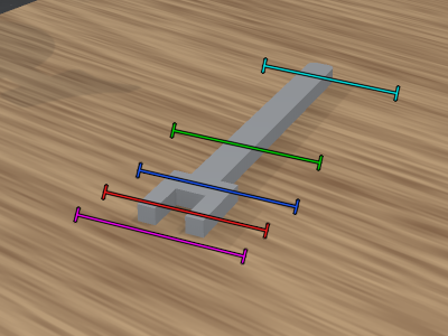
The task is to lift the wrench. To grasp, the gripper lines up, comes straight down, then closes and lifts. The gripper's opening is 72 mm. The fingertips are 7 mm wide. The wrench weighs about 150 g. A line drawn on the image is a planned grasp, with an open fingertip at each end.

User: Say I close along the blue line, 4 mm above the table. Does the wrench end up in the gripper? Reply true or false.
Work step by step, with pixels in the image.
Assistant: Open fingertips: [139, 170] and [296, 206]
Way in: clear.
The fingers overlap it by 4 mm from their tips.
Width at the pads: 28 mm
Once gripped, the pads press on it head-on.
Weight: about 150 g
Center of mass: [248, 143], 43 mm horizontally from the middle of where it's gripped
The pads can hold that.
Answer: true
